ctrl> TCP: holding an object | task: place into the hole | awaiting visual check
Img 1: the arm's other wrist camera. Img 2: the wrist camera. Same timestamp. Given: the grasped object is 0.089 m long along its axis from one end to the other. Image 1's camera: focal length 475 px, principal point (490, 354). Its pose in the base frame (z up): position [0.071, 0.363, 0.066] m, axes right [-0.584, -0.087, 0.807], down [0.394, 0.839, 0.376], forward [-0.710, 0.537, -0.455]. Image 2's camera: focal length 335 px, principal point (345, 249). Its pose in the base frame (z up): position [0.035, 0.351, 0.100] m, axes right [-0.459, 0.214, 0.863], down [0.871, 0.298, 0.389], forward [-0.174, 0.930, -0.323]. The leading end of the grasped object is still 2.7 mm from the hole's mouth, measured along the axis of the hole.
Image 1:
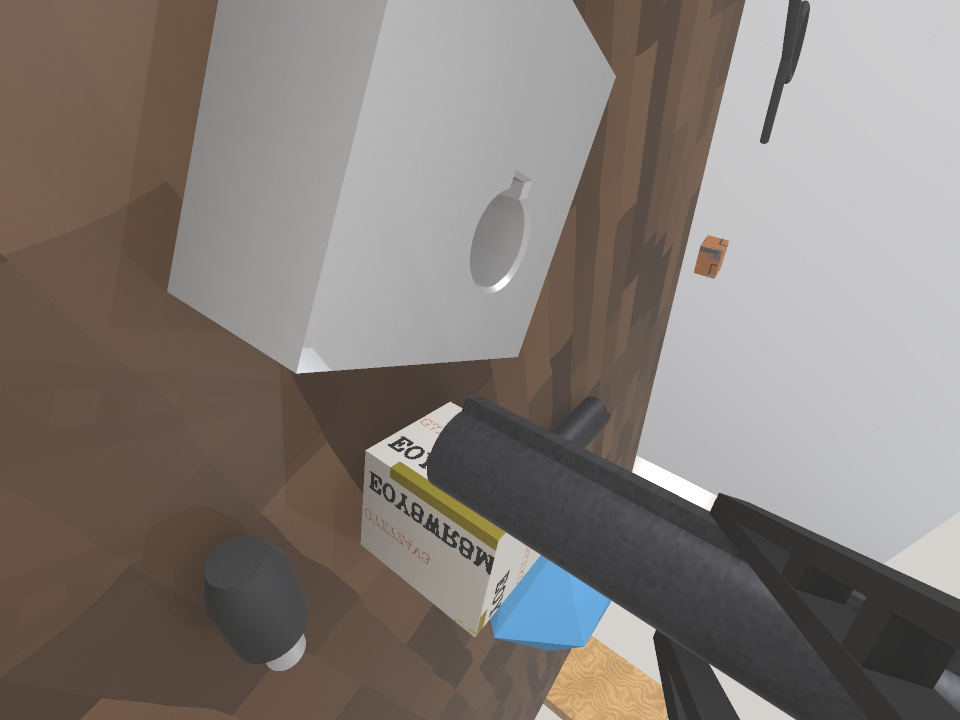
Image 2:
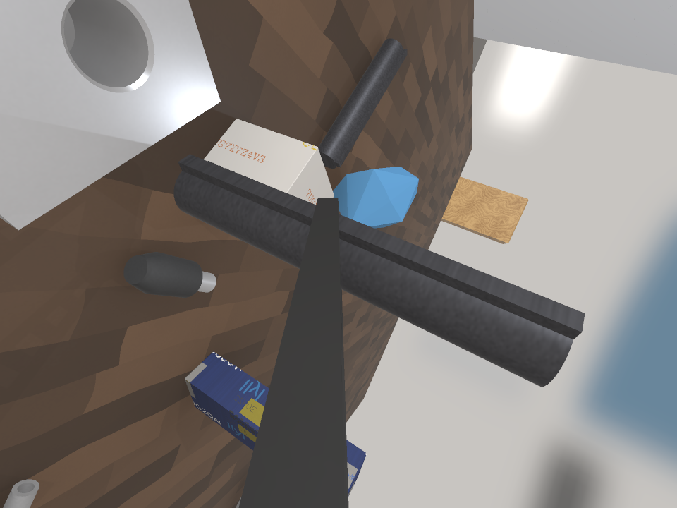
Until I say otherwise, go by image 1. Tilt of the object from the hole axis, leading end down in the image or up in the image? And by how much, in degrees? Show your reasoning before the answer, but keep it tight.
Leading end at (455, 447)
50 mm back along its center line: (769, 629)
If it were straight, that would be at (767, 634)
The difference has a component of 5.5 px up in the image
At about 8.08 px/mm, that's 5.5 / 8.08 = 0.7 mm
Its tail end leans asin(0.7 / 50) = 1° that way, so its leading end points down in the image
Final answer: 1 degree down
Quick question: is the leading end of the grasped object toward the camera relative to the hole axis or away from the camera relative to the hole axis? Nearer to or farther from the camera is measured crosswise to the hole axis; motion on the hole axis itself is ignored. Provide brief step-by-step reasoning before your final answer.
Image 1: leading end at (455, 447), hole at (502, 243)
Image 2: leading end at (197, 188), hole at (113, 44)
Let g be the gap along the axis, d the offset away from image 1's camera, and s the offset downward in image 1
s ≈ 33.5 mm
In image 1 it looks 2.8 mm out along the axis: 0.86 g + 0.49 d - 0.13 s = 2.8
In image 2 it looks 19.0 mm out along the axis: 0.52 g + 0.8 d + 0.29 s = 19.0
Solving: g = 2.7 mm, d = 9.8 mm
Final answer: Away
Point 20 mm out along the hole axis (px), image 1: (621, 282)
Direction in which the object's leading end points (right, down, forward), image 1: [-0.81, -0.36, 0.46]
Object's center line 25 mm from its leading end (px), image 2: (271, 221)
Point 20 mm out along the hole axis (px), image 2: (190, 67)
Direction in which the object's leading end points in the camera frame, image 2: [-0.86, -0.38, 0.33]
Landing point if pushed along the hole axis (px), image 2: (190, 185)
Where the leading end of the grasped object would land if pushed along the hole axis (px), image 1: (443, 439)
